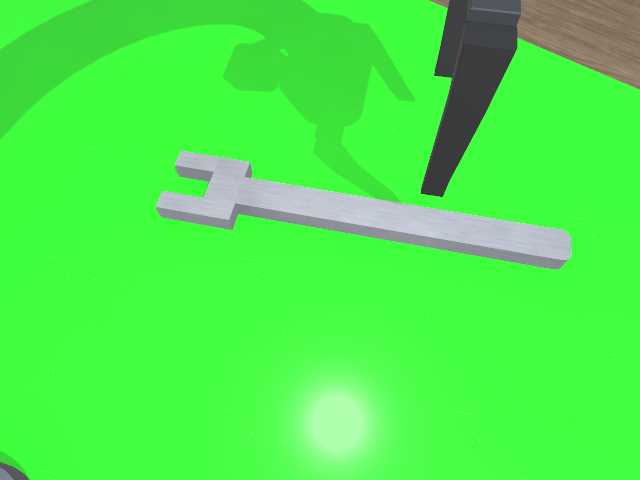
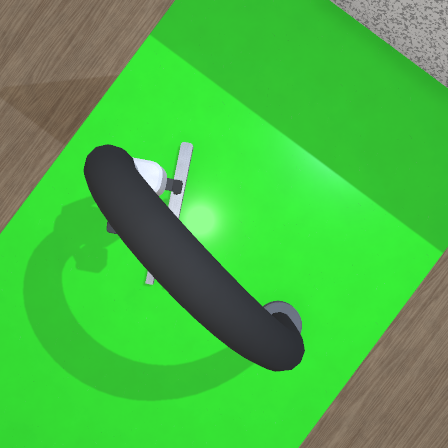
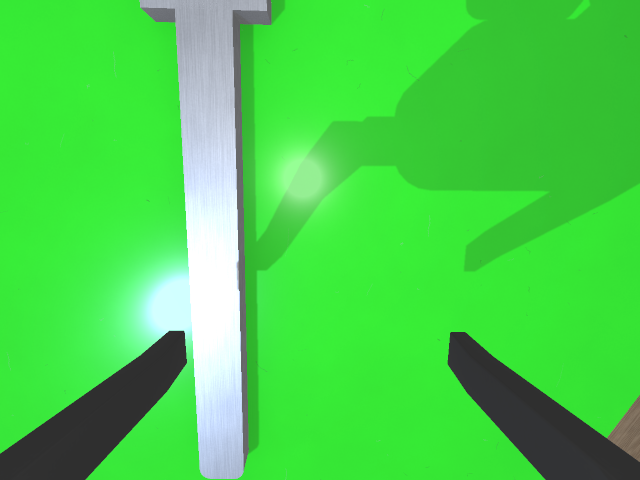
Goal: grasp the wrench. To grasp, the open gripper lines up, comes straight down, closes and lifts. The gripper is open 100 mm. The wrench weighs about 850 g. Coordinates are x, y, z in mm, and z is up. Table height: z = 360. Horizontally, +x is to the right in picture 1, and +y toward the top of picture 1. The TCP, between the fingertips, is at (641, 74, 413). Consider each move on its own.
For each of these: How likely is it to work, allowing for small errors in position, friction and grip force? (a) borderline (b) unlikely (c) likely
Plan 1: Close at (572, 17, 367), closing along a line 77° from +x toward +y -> c
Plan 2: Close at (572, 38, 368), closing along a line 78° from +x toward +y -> c
